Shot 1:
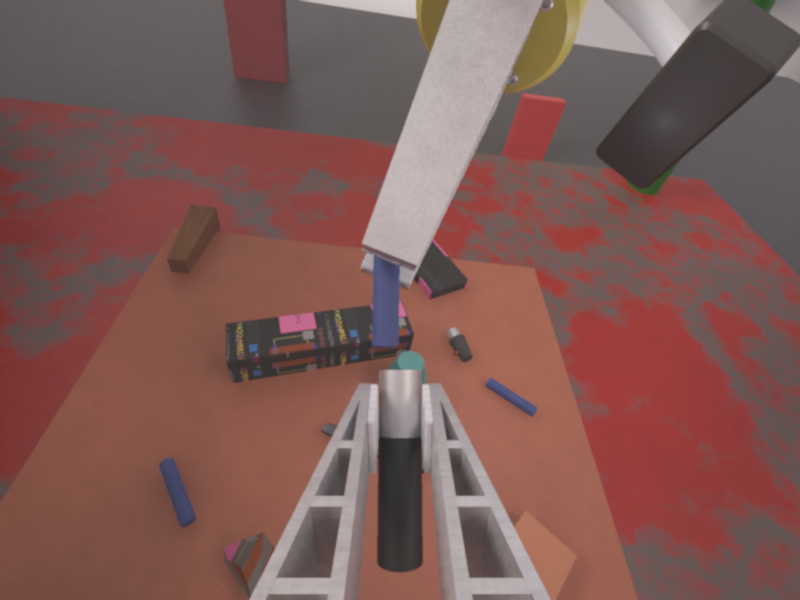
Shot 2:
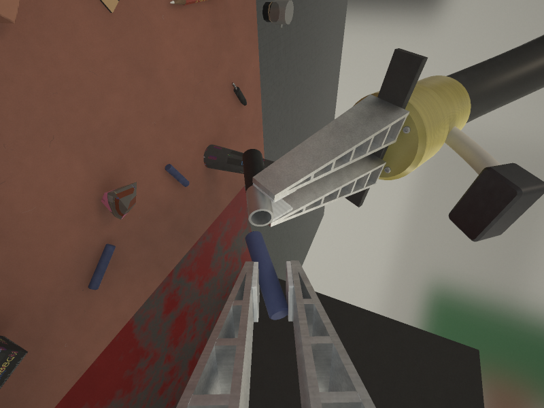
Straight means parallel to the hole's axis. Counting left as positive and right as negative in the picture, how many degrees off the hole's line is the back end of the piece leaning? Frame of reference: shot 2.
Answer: -10°
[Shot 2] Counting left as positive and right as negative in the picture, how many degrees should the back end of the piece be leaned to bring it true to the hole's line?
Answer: 10°
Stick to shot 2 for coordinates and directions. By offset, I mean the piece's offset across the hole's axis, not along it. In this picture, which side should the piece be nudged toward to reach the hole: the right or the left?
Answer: It should be nudged toward the right.
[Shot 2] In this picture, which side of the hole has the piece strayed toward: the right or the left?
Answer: It has strayed toward the left.
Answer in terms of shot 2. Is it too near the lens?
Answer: No
